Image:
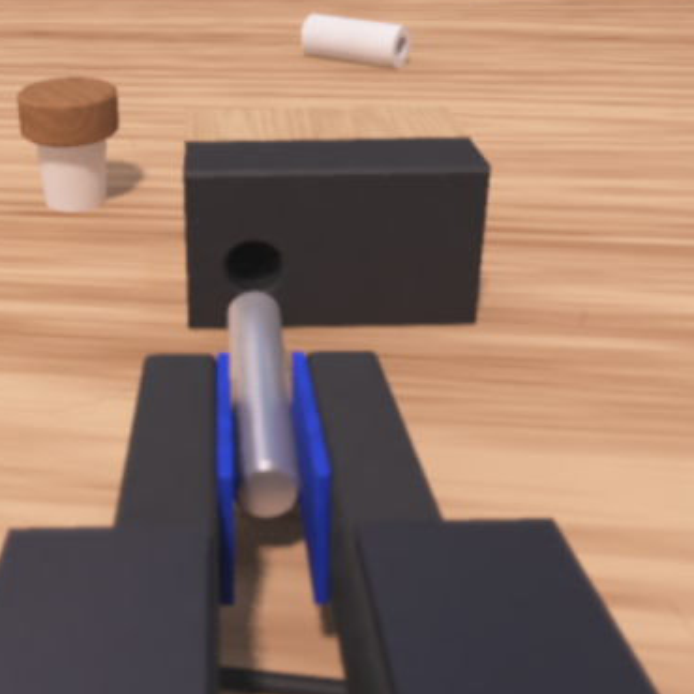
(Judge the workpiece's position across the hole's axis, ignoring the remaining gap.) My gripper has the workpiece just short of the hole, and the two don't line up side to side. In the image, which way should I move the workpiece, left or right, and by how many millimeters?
Right, 0.8 mm
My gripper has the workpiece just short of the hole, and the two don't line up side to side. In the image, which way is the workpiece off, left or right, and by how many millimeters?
Left, 0.8 mm
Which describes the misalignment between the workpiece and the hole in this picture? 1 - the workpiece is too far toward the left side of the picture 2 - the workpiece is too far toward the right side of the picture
1
